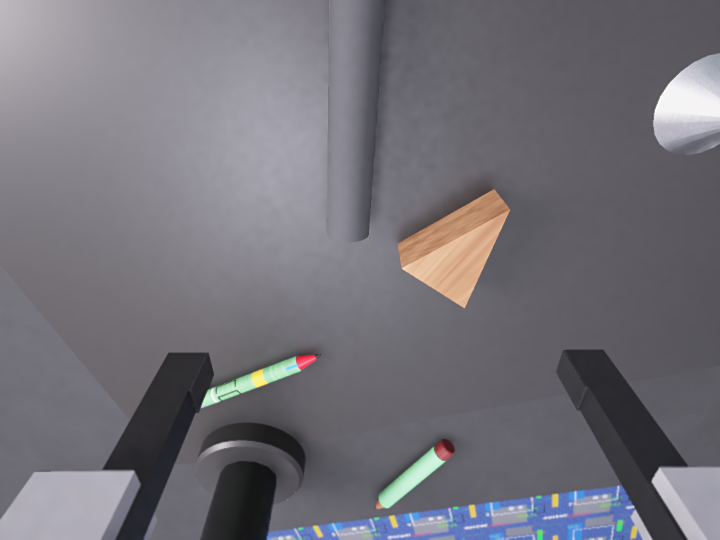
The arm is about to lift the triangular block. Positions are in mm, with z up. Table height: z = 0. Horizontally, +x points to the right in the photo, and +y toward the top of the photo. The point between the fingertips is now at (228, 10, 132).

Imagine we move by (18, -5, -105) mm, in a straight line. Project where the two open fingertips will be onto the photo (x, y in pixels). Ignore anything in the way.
(307, 230) and (510, 228)

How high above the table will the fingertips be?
27 mm

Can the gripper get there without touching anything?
Yes
